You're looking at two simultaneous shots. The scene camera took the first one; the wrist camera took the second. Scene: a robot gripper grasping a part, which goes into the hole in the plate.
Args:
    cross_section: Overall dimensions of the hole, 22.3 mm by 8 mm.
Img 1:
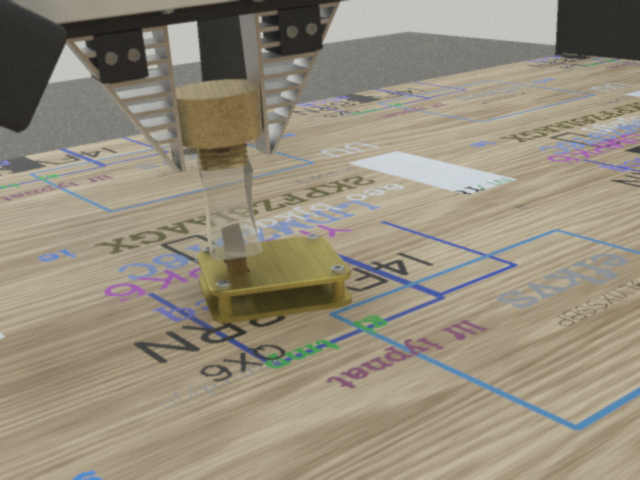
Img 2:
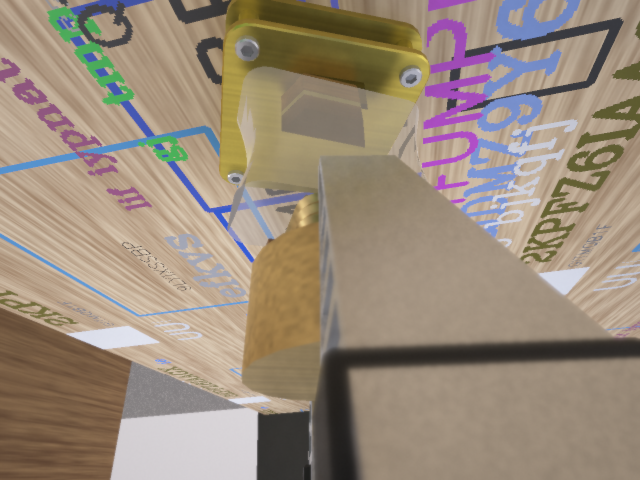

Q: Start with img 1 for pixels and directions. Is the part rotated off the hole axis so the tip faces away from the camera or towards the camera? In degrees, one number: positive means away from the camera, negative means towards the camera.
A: 1
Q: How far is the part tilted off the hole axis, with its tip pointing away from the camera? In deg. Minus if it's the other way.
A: 1
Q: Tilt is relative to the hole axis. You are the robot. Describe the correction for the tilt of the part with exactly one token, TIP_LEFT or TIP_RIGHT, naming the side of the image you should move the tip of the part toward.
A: TIP_LEFT
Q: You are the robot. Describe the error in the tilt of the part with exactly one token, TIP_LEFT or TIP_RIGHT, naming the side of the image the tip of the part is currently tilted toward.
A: TIP_RIGHT
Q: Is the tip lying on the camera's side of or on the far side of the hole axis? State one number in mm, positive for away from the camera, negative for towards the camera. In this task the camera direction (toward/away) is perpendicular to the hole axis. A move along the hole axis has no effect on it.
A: -1.8
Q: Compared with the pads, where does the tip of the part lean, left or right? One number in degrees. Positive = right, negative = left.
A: 0
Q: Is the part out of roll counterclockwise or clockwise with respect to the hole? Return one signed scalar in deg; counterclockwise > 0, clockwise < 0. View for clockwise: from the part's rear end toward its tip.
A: -4
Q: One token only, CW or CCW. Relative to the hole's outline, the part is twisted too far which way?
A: CW
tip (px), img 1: [236, 264]
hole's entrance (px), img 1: [235, 263]
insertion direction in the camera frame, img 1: [0.04, 0.94, 0.33]
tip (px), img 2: [325, 91]
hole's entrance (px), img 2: [332, 91]
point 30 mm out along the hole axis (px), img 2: [342, 182]
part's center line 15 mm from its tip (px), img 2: [329, 130]
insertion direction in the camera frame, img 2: [-0.05, -0.86, 0.51]
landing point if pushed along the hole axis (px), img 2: [325, 90]
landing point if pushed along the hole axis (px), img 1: [236, 265]
